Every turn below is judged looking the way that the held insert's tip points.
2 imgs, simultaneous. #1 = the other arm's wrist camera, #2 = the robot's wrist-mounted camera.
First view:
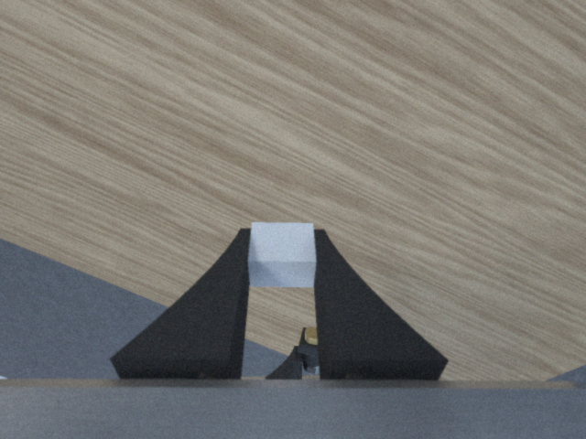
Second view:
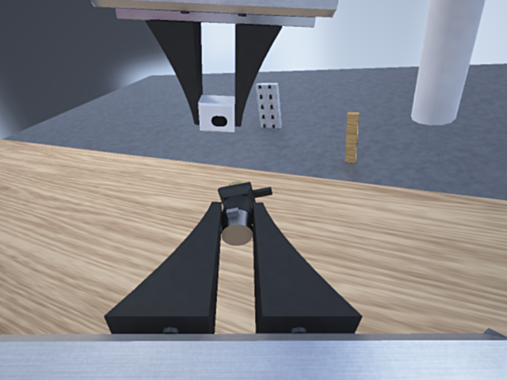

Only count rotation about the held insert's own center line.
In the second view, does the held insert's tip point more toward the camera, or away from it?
Away

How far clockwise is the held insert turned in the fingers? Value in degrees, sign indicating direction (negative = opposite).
-14
